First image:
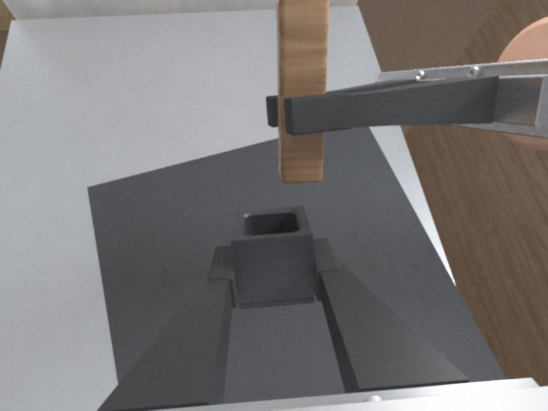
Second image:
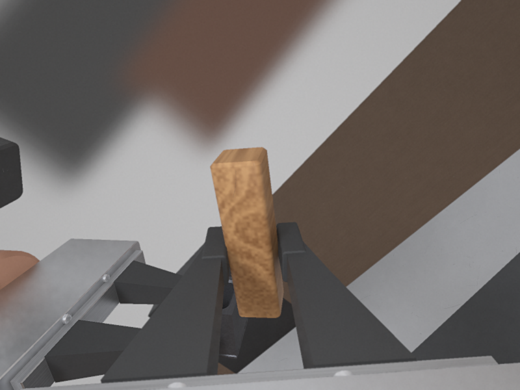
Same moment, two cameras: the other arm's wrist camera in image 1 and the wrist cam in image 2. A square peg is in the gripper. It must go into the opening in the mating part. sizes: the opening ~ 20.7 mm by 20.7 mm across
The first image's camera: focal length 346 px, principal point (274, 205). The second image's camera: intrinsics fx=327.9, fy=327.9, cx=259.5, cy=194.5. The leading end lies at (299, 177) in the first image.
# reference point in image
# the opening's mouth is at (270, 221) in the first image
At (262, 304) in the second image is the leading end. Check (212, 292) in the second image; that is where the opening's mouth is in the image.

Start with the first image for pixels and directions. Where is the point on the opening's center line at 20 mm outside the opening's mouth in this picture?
(266, 170)

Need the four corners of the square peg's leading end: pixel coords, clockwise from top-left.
(281, 172), (314, 171), (320, 182), (283, 183)

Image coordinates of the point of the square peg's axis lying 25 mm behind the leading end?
(300, 121)

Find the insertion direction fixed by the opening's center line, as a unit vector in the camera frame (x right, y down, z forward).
[0.07, 0.93, 0.35]

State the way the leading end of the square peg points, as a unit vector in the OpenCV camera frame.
[0.02, 0.91, 0.41]

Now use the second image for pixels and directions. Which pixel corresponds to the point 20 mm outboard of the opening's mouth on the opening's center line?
(207, 259)

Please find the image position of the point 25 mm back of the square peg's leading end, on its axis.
(255, 257)

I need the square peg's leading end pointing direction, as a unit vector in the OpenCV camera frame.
[0.12, 0.90, 0.41]

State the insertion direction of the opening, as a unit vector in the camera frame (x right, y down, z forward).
[0.06, 0.92, 0.38]

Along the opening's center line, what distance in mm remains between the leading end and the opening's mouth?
8.3 mm

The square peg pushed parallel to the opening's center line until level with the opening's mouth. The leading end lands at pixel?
(263, 318)

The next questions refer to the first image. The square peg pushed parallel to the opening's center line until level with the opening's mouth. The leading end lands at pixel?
(300, 194)

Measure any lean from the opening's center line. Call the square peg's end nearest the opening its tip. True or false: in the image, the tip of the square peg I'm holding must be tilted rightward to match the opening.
True

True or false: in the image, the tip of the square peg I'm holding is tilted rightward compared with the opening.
False

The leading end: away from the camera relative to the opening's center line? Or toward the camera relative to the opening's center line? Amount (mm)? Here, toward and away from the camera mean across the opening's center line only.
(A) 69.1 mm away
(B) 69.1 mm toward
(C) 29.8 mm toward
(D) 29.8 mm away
D

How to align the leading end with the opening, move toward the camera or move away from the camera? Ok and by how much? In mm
29.8 mm toward

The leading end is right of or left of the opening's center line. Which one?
Right

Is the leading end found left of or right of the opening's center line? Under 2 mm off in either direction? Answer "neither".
Right

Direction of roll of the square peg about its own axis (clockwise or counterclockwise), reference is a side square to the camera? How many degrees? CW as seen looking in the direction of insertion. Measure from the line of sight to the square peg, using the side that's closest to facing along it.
7 degrees counterclockwise

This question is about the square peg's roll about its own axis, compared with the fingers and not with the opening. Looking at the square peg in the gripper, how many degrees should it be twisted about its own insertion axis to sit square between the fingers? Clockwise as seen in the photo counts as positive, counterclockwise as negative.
-12°

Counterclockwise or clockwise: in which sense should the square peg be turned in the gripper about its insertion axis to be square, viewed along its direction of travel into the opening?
Counterclockwise

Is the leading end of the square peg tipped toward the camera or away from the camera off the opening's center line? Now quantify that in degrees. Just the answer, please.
3 degrees away

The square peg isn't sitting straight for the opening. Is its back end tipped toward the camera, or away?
Toward

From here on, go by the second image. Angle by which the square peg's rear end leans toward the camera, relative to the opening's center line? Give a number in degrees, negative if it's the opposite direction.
1

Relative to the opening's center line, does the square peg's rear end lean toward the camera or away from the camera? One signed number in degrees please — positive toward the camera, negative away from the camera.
1

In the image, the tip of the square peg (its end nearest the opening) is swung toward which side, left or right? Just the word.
right

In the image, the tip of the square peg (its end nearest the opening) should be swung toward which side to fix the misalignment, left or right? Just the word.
left
